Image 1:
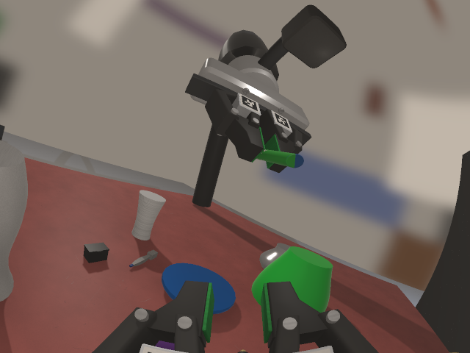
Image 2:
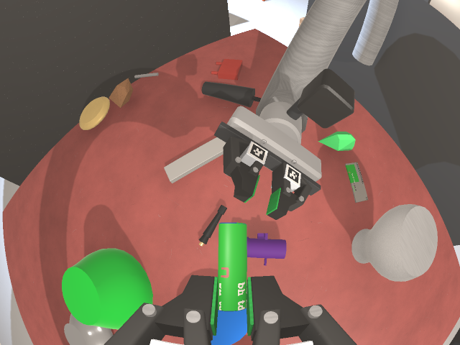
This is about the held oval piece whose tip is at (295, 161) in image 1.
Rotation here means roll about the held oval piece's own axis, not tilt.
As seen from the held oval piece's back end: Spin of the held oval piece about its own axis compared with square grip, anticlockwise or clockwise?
clockwise

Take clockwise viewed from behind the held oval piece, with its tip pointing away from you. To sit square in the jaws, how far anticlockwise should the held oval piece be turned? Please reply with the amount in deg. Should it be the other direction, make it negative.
18

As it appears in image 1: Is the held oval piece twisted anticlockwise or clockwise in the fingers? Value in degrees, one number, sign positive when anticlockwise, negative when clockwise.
18
